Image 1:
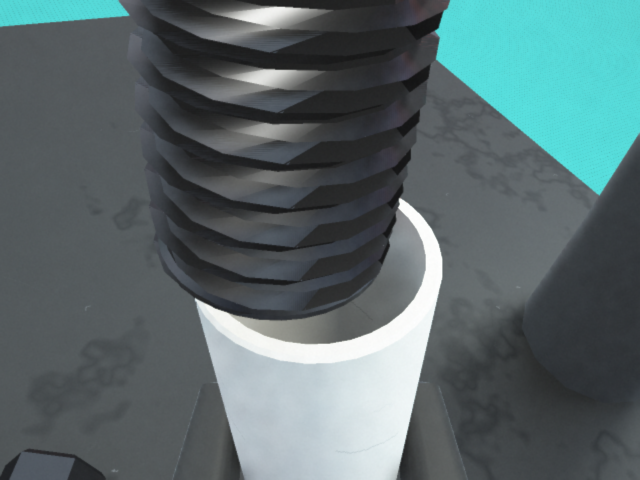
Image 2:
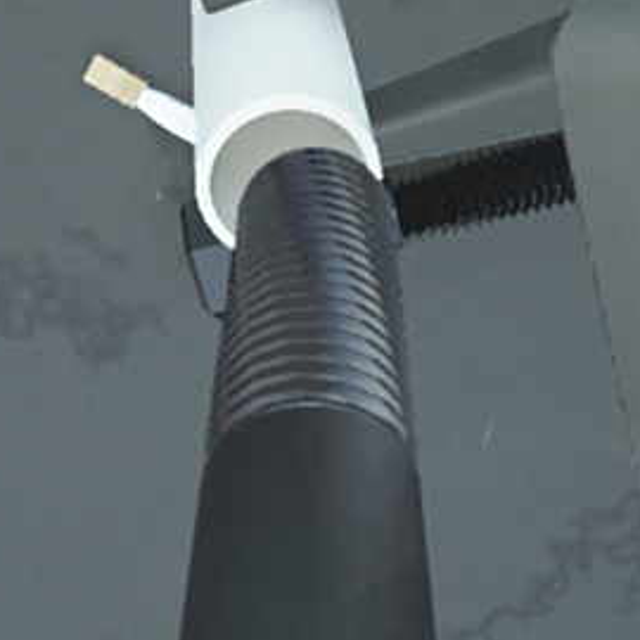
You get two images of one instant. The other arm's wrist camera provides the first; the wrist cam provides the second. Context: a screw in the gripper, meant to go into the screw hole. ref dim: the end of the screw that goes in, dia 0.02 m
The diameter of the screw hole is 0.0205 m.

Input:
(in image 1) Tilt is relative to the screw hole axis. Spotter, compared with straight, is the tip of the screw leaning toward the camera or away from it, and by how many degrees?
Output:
Toward the camera, 3°
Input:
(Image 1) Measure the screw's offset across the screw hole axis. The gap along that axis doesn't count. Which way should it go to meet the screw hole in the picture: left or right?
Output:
Right
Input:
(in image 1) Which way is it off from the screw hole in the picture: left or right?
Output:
Left
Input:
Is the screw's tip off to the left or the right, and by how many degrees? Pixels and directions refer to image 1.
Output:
The left, 6°
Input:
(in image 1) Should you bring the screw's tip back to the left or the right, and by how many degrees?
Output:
The right, 6°
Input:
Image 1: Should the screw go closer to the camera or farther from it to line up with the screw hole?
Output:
Farther
